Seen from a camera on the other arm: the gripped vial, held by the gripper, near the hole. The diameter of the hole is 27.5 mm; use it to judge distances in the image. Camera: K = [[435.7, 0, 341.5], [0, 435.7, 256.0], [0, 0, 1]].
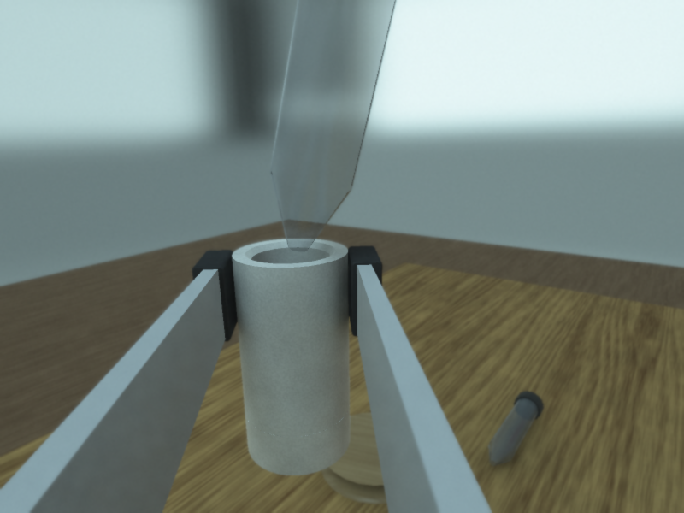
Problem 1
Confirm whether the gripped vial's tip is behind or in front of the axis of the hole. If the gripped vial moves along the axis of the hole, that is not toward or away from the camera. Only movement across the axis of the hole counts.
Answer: in front

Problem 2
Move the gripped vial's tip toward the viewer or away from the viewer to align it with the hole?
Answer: away

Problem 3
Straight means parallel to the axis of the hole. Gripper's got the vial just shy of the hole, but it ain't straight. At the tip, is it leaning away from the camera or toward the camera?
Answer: Away

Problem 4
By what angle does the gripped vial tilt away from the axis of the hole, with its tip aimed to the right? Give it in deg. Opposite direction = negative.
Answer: -13

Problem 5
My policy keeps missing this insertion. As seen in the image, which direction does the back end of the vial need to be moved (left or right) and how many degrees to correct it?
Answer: Left, 13 degrees

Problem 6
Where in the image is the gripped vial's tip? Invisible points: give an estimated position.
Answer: x=297, y=247

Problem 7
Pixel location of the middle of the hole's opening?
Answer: x=290, y=251

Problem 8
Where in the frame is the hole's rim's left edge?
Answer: x=251, y=252

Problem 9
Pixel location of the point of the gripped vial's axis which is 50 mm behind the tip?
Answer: x=328, y=91

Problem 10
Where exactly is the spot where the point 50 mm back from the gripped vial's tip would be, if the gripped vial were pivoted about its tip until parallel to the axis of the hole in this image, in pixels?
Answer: x=291, y=88

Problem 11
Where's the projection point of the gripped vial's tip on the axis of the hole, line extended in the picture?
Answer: x=290, y=243

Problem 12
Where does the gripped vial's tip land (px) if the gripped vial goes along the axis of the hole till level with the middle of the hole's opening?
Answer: x=298, y=256
